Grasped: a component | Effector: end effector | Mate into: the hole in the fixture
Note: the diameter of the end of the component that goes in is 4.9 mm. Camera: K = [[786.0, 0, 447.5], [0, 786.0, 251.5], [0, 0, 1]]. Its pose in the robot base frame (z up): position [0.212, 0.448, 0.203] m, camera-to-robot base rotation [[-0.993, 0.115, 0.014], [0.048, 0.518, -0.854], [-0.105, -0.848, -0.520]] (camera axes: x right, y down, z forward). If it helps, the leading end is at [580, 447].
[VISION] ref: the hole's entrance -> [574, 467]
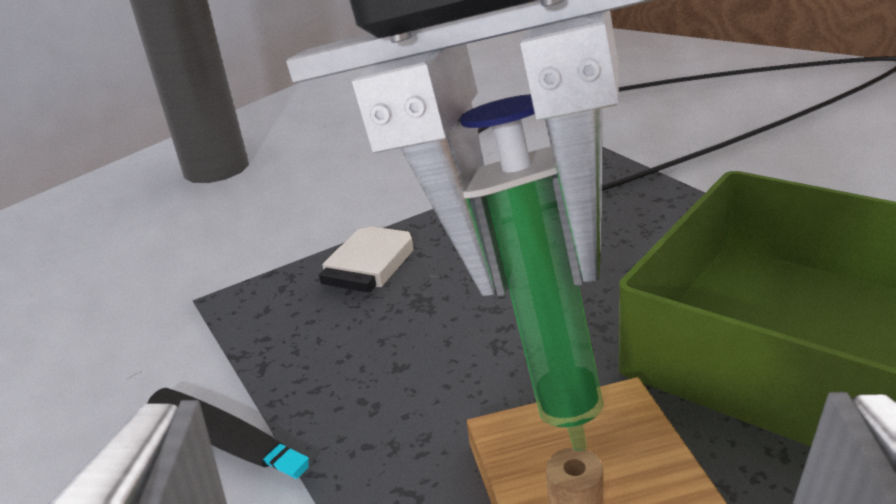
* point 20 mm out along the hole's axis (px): [572, 415]
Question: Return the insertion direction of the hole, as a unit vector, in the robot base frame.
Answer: [0.00, 0.00, -1.00]
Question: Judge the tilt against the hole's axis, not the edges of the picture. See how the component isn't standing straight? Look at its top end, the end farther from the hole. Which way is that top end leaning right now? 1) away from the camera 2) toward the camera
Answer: 1
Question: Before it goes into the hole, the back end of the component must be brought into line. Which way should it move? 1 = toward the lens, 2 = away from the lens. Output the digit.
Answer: 1
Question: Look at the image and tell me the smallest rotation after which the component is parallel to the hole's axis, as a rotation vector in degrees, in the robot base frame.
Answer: [-10, -8, 0]
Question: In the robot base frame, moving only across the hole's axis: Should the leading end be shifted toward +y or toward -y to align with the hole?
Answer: +y
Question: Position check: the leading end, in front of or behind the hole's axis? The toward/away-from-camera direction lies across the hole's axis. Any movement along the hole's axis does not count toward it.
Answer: behind
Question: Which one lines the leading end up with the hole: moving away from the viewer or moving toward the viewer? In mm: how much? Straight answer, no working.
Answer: toward, 1.2 mm
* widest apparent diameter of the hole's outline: 23 px
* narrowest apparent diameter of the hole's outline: 17 px
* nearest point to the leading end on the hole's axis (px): [574, 450]
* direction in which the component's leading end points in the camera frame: [0.24, 0.90, 0.35]
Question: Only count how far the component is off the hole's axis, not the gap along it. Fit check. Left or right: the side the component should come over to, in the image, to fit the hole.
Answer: Left
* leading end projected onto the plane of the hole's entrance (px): [580, 464]
